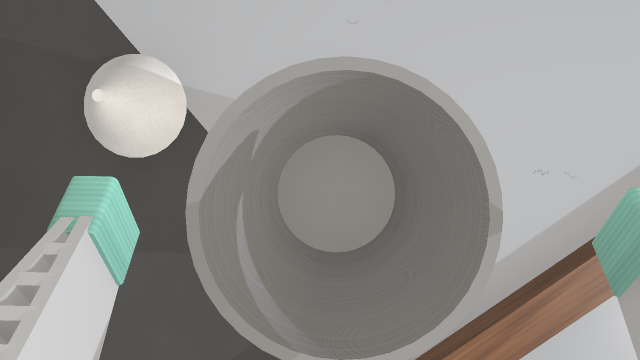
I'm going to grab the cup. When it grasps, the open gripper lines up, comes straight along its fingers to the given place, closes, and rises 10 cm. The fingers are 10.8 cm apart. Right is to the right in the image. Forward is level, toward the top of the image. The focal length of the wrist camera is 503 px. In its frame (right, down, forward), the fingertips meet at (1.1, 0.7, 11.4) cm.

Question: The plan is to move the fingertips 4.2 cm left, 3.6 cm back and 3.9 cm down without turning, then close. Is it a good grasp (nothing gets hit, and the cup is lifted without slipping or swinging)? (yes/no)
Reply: no

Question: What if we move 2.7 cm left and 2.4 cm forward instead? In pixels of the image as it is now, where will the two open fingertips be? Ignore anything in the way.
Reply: (8, 100) and (487, 110)
